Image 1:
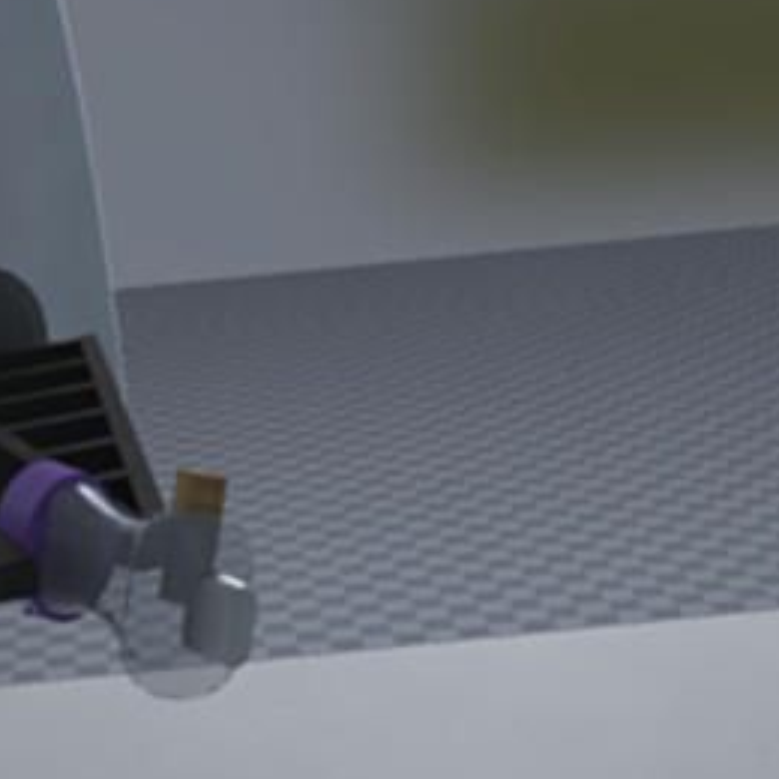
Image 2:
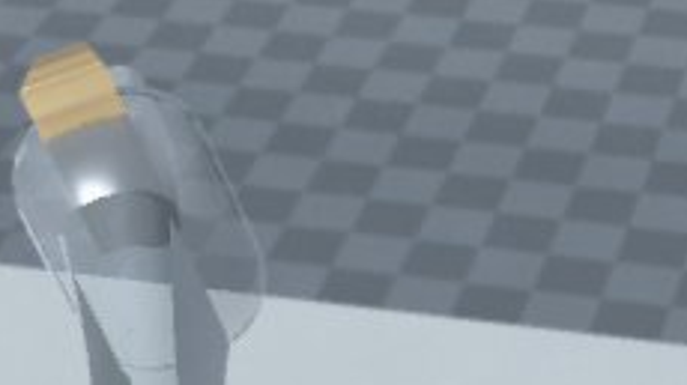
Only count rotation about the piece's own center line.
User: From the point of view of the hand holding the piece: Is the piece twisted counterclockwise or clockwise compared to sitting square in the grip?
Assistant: counterclockwise

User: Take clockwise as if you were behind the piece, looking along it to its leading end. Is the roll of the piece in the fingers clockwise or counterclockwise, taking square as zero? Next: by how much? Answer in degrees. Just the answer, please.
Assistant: counterclockwise, 17°
